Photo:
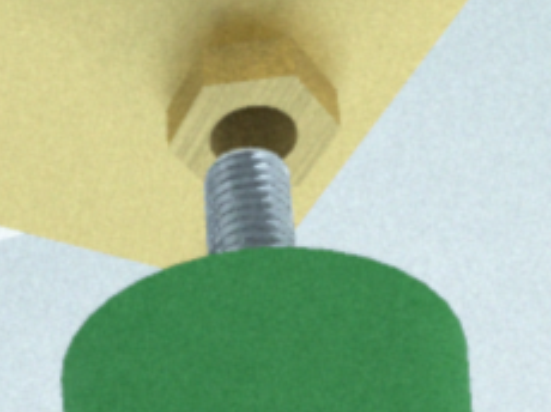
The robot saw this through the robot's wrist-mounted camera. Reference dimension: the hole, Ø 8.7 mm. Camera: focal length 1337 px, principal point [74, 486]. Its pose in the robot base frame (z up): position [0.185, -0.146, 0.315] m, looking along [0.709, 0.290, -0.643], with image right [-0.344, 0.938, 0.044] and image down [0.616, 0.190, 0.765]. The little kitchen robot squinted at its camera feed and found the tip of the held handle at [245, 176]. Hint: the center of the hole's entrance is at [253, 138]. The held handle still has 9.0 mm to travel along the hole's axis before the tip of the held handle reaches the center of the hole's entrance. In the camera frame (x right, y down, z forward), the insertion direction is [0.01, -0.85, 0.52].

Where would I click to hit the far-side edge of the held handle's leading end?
[248, 205]
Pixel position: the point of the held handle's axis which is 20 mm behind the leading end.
[258, 351]
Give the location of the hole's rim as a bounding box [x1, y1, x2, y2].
[209, 104, 297, 170]
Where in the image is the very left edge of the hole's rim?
[209, 143]
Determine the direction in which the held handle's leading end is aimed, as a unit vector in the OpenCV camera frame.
[0.01, -0.85, 0.52]
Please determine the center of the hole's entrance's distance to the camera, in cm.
13.7 cm
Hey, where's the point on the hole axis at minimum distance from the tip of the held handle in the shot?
[259, 207]
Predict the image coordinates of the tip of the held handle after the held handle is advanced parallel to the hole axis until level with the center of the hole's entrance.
[240, 107]
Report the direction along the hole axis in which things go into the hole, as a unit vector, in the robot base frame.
[-0.16, 0.00, -0.99]
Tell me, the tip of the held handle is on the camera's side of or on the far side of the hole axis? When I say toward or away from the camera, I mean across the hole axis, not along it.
camera's side
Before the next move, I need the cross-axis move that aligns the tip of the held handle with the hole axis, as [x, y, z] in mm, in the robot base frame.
[3.1, 2.9, -0.5]
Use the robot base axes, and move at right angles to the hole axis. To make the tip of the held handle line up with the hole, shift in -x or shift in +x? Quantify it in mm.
+x, 3.1 mm
